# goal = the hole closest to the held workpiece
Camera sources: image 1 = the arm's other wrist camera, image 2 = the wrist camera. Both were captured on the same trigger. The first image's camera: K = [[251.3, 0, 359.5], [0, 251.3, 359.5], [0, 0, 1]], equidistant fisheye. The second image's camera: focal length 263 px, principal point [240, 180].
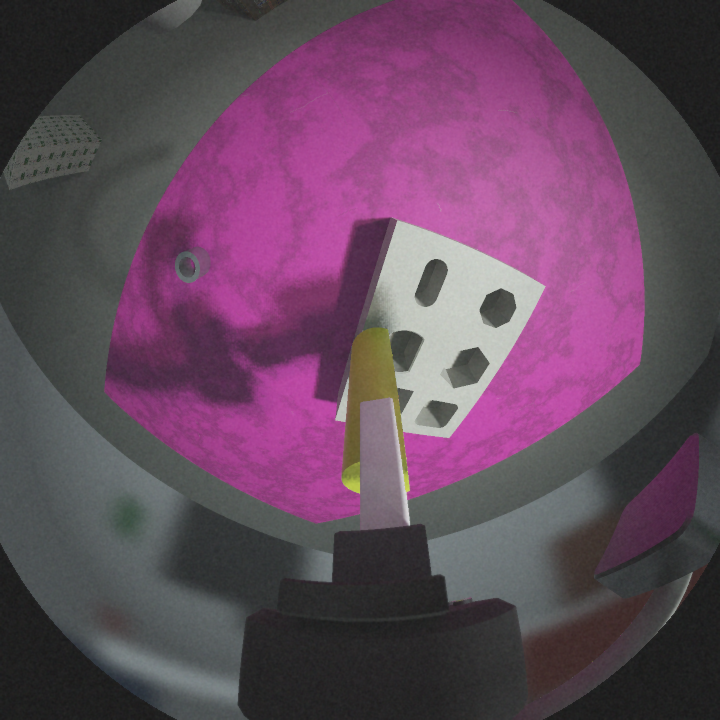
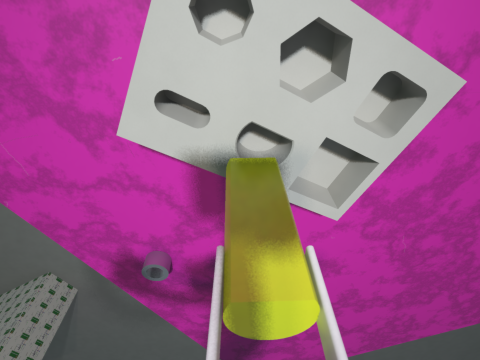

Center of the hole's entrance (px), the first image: [402, 353]
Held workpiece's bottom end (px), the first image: [376, 349]
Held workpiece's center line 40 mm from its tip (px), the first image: [379, 387]
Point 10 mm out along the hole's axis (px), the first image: [404, 361]
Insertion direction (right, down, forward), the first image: [0.01, -0.58, 0.82]
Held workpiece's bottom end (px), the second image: [252, 170]
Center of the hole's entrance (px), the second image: [264, 146]
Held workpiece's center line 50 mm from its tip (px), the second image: [259, 223]
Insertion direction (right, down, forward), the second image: [-0.04, -0.56, 0.83]
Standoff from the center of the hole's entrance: 1.4 mm
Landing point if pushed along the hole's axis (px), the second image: [252, 169]
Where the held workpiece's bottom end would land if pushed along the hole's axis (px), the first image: [376, 348]

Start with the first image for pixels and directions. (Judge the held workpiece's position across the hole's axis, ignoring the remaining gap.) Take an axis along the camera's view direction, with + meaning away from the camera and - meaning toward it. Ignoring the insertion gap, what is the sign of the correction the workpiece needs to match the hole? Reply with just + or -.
+

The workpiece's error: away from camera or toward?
Toward the camera.

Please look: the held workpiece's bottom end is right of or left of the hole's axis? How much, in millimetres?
Left, 17.4 mm

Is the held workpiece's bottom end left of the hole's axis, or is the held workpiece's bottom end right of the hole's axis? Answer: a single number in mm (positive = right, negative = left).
-17.4

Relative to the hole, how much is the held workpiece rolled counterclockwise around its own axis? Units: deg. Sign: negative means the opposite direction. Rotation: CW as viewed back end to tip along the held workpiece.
+26.5

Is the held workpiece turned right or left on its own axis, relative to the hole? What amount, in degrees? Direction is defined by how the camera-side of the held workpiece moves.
Left, 26.5°
